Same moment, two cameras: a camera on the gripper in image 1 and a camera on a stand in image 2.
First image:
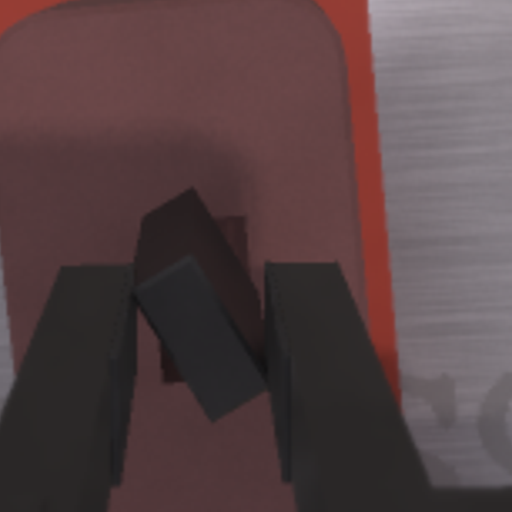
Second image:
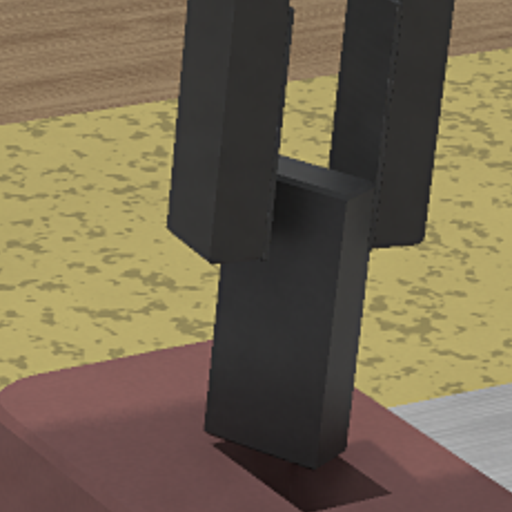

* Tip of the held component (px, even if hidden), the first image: (200, 253)
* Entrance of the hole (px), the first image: (203, 300)
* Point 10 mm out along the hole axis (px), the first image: (200, 325)
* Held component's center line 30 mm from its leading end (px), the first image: (201, 328)
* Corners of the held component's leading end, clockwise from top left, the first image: (148, 217), (191, 191), (252, 289), (210, 315)
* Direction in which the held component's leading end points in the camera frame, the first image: [-0.02, -0.10, 1.00]
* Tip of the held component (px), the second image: (274, 444)
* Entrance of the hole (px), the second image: (300, 468)
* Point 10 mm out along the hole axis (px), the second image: (306, 389)
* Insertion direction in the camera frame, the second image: [-0.07, 0.91, 0.42]
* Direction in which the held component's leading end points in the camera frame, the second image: [-0.10, 0.91, 0.39]
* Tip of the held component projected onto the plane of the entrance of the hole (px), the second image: (274, 448)
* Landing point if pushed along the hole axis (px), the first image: (201, 252)
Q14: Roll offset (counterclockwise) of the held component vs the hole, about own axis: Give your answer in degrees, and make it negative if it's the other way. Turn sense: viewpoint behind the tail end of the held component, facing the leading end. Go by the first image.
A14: 26
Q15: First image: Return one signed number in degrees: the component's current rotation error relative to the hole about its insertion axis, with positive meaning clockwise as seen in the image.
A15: -26
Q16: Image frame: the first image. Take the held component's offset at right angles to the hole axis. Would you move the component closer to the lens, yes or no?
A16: No
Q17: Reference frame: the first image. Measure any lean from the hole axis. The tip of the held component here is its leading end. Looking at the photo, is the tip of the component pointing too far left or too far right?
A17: It's pointing too far left.
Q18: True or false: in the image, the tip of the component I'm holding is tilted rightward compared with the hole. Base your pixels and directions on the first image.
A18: False
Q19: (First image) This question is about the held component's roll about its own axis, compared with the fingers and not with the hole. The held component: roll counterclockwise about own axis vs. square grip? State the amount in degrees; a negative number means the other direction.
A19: 31
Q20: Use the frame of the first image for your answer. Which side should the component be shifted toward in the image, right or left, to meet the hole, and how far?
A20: Right, 1.2 mm
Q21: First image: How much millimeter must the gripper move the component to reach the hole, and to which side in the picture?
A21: 1.2 mm to the right
